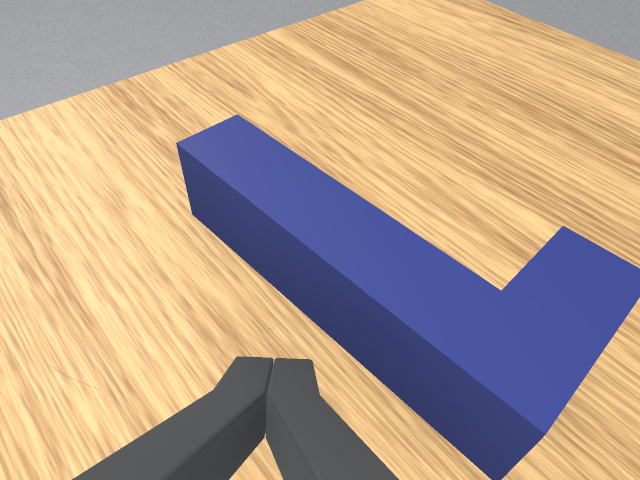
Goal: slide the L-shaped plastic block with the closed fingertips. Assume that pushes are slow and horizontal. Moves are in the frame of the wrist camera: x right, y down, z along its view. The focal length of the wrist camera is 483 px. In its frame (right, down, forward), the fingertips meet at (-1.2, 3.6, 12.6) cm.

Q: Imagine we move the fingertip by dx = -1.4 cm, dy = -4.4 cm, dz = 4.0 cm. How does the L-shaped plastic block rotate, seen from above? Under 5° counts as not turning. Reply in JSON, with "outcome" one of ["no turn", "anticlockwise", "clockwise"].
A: {"outcome": "clockwise"}

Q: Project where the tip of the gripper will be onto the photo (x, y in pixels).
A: (243, 218)

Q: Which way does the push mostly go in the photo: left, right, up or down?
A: up

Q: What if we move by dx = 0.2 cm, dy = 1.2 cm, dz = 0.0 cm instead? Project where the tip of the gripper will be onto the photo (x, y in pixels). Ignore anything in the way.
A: (281, 426)

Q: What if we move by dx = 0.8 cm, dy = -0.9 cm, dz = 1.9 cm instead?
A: (306, 331)

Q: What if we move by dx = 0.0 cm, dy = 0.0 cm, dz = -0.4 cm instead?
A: (271, 384)

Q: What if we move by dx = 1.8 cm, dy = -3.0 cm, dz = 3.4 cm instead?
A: (338, 258)
